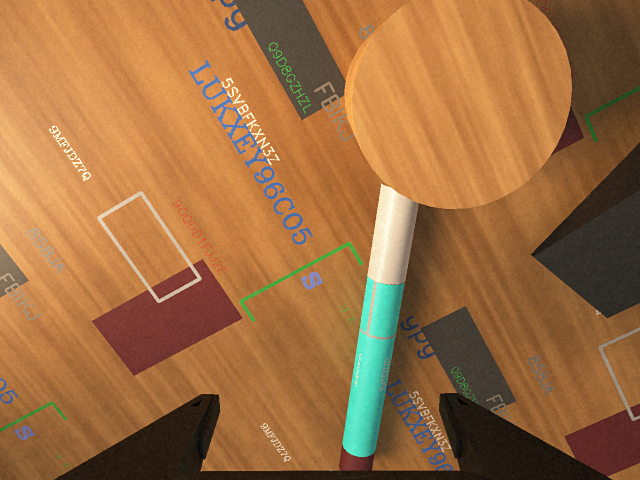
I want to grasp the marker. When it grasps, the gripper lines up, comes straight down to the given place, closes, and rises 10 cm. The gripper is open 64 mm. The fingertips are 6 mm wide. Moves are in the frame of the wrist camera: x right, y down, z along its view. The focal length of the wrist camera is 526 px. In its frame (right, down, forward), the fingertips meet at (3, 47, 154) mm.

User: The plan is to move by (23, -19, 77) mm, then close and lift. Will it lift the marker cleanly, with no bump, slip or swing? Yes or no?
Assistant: Yes

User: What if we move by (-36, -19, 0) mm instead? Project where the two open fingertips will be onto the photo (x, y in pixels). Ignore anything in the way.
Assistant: (95, 336) and (314, 334)

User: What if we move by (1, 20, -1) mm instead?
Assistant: (222, 472) and (443, 471)

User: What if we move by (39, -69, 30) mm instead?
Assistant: (346, 178) and (530, 176)

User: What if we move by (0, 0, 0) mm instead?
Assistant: (219, 403) and (439, 402)

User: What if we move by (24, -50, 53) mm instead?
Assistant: (307, 234) and (470, 233)

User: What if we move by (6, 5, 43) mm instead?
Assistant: (257, 380) and (428, 379)

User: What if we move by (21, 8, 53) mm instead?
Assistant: (299, 381) and (462, 380)
